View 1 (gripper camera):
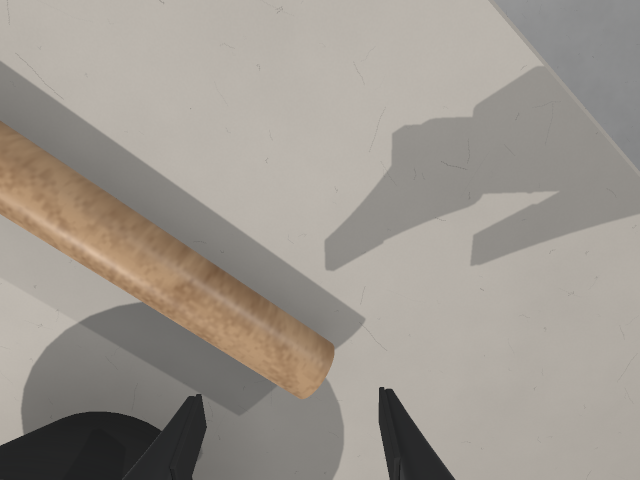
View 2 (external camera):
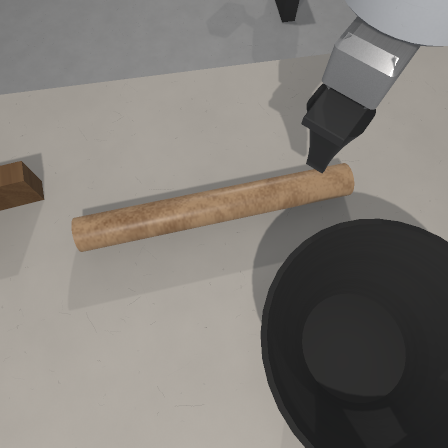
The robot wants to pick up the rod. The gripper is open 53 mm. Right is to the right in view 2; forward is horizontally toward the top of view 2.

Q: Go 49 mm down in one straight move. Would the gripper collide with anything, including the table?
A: Yes.
